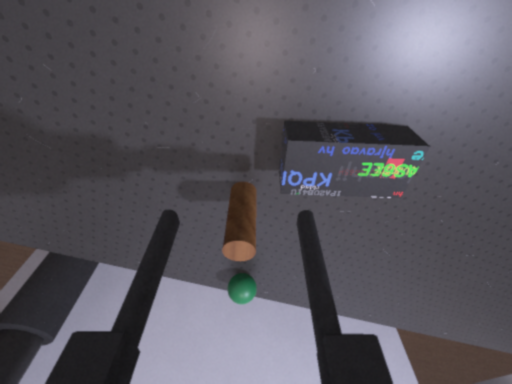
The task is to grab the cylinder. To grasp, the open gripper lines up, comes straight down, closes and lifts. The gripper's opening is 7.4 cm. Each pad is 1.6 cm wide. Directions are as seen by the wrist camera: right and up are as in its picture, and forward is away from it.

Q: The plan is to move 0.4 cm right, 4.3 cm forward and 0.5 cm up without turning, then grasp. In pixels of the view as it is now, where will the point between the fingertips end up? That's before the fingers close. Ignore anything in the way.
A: [247, 206]

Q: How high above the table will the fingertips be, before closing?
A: 2.3 cm

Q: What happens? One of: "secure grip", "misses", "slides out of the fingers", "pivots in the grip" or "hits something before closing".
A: secure grip

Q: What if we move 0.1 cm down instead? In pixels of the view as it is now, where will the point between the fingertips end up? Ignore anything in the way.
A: [237, 220]

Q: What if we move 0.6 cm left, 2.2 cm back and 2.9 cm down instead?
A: [224, 276]
